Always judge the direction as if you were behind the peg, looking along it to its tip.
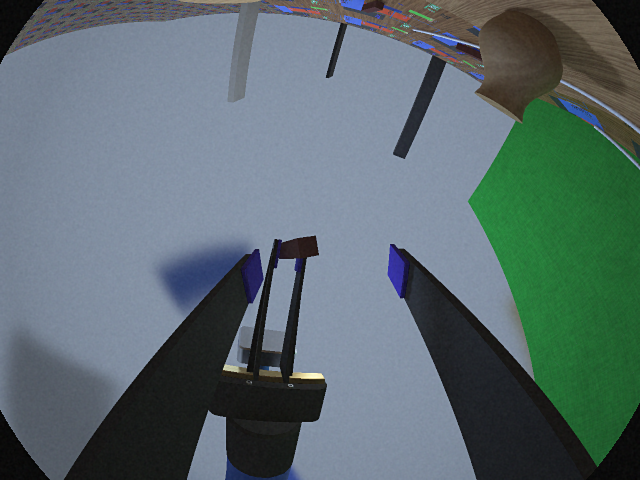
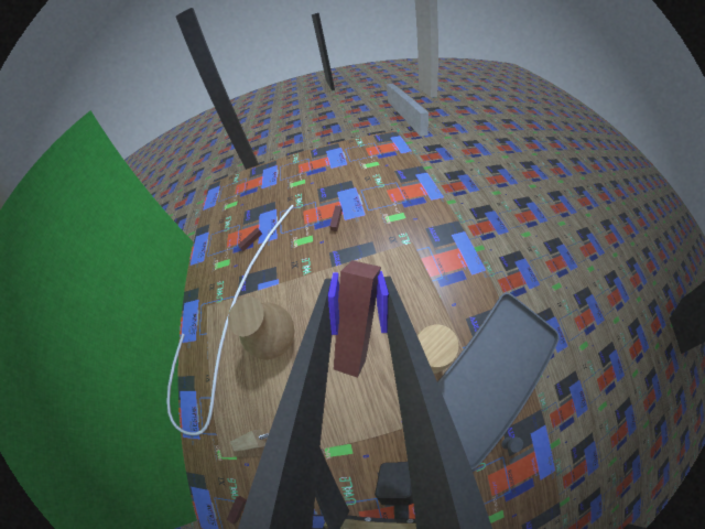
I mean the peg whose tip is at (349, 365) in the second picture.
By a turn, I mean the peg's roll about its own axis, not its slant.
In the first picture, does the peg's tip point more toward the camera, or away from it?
Toward
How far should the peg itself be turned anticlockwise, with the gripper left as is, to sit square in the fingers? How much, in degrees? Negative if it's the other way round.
20
